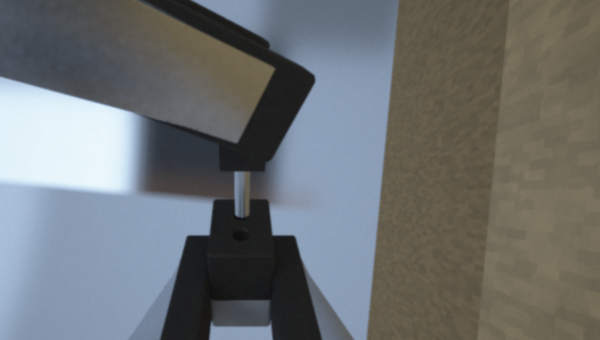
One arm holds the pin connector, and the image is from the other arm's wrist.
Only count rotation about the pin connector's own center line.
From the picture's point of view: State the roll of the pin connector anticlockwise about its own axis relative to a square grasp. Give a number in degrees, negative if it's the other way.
-13
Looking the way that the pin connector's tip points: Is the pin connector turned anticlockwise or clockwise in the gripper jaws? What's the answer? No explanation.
Clockwise
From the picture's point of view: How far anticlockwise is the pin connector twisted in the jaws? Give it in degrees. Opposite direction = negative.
-13
